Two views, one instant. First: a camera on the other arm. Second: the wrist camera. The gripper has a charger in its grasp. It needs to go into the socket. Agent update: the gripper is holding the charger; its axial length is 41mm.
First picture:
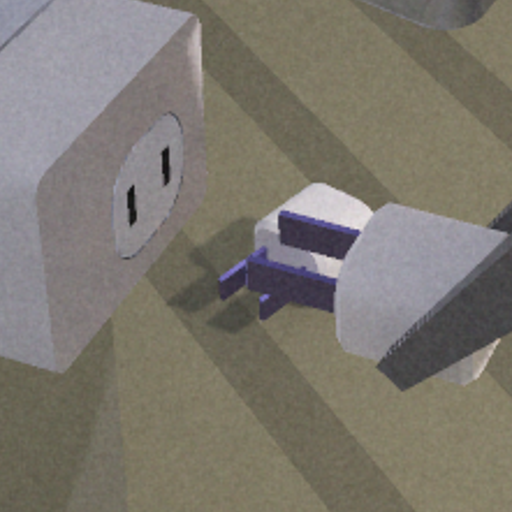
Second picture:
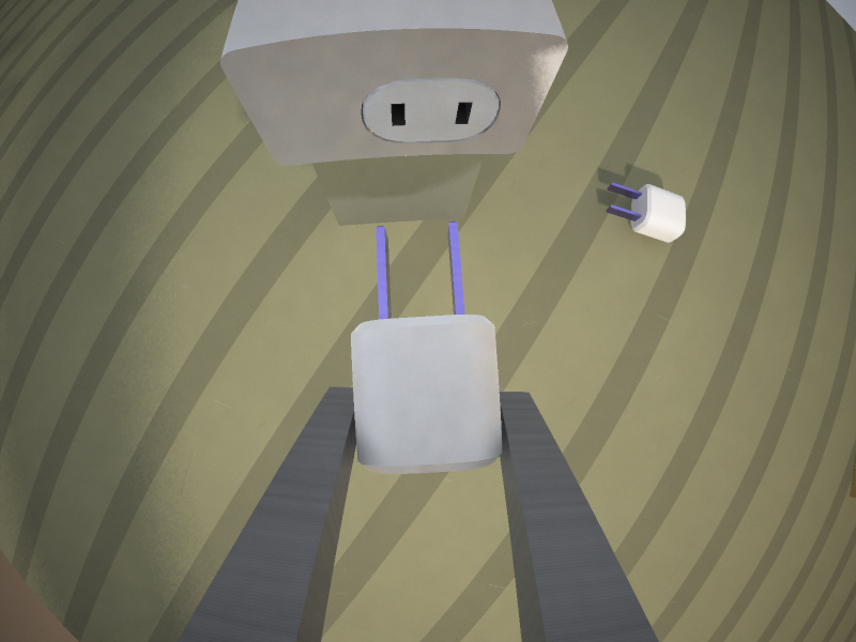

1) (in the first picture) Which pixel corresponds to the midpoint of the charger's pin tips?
[263, 248]
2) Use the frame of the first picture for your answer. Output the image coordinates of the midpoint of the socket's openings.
[149, 186]
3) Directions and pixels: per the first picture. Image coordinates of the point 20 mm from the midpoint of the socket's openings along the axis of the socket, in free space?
[256, 214]
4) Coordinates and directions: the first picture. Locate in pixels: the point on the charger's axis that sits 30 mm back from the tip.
[431, 294]
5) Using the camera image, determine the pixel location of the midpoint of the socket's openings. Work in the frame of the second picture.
[431, 113]
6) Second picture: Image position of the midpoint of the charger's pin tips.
[417, 228]
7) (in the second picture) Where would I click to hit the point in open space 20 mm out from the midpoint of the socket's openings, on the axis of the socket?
[439, 204]
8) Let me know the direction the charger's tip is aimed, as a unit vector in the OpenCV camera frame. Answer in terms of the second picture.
[-0.06, -0.99, 0.14]
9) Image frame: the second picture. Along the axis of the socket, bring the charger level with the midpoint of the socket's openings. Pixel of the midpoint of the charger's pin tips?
[410, 124]
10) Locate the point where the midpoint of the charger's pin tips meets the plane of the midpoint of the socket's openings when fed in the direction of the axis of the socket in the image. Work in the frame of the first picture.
[139, 215]
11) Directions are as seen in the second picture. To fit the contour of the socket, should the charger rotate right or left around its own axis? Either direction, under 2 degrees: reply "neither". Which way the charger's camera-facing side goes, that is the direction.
right
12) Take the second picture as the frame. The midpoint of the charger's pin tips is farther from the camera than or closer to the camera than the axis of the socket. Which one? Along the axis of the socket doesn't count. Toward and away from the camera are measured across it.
farther
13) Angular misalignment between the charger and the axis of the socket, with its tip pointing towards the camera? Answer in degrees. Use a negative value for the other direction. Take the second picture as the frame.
0
